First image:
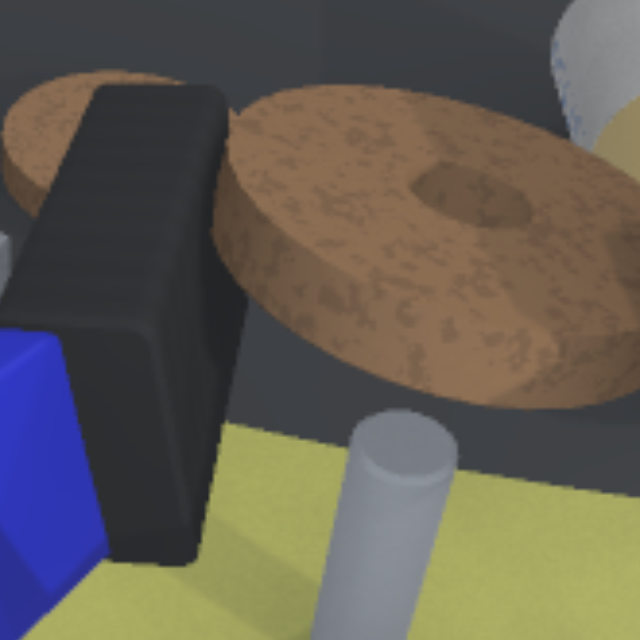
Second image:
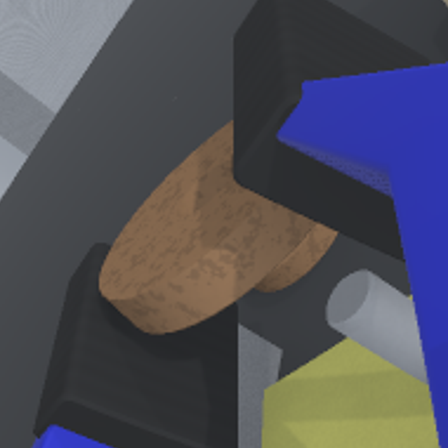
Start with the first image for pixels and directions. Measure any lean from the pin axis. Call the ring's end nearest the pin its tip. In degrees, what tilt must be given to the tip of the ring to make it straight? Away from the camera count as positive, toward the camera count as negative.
+9°

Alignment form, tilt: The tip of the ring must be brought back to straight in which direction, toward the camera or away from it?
The tip must be brought back 9° away from the camera.

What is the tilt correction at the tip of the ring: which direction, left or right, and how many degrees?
Right, 5°

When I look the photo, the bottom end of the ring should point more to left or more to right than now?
right

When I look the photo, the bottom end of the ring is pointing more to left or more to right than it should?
left

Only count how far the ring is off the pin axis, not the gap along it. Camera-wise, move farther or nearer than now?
Nearer
